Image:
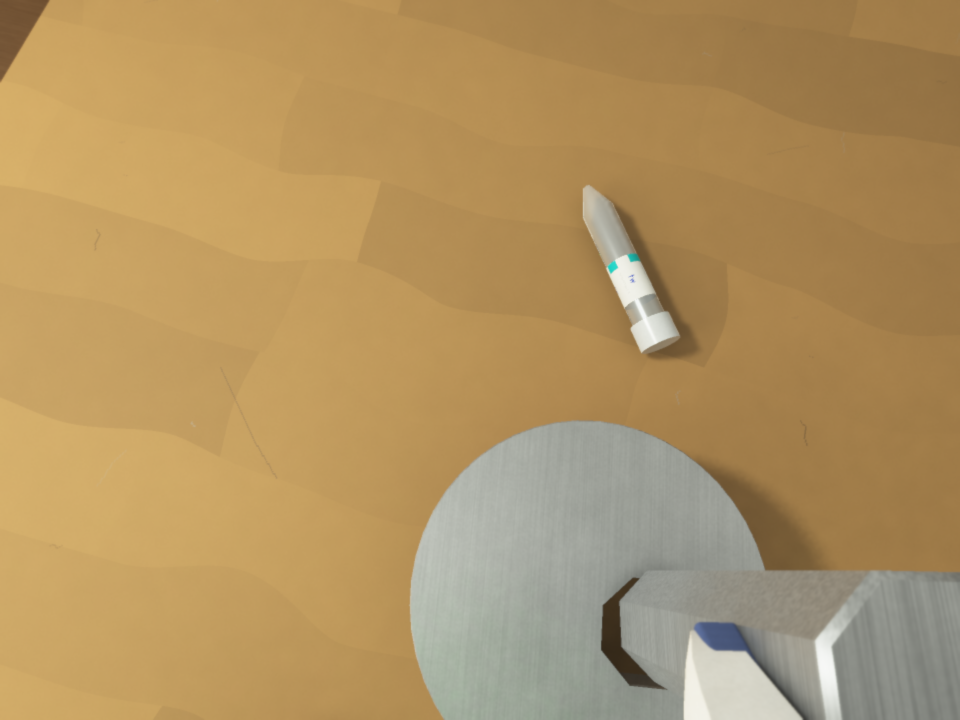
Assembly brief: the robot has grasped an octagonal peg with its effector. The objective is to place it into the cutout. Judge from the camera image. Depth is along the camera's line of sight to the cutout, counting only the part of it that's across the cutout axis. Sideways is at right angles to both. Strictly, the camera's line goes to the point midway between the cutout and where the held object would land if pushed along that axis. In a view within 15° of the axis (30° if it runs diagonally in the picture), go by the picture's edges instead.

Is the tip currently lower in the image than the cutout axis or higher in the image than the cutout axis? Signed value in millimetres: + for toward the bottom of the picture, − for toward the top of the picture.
-4
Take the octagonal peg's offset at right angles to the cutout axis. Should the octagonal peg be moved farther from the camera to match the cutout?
No
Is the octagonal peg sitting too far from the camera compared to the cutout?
Yes
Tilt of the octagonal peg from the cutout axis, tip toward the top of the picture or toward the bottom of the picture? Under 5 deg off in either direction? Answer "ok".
ok
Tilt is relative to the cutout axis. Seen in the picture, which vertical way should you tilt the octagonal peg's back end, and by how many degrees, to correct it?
Down, 2°
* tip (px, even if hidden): (670, 624)
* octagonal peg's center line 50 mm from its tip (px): (745, 644)
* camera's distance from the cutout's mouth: 20.4 cm
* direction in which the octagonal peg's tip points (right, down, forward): [-0.02, 0.32, 0.95]
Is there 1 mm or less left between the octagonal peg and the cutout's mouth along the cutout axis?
no
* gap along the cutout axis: 6 mm
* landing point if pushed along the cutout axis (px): (664, 622)
